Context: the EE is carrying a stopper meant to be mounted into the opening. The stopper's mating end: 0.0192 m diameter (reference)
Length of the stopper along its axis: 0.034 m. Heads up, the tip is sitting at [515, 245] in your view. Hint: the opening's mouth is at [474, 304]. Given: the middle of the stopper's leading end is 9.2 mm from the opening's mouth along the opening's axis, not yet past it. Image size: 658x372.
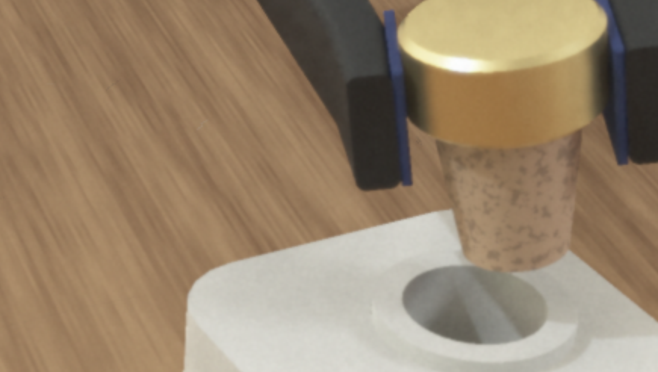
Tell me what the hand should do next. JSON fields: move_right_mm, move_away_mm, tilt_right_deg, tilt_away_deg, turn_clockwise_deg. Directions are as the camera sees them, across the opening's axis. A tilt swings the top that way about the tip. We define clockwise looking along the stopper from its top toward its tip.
{"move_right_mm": -4.5, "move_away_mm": -1.8, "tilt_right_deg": 10, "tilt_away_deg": -1, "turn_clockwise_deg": 0}
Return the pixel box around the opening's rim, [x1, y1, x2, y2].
[402, 265, 548, 345]
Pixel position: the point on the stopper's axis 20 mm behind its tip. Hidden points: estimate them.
[507, 116]
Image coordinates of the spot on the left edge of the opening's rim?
[402, 294]
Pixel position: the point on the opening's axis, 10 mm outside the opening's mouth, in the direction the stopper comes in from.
[482, 243]
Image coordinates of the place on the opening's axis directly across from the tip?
[481, 247]
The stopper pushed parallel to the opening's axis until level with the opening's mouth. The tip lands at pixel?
[508, 301]
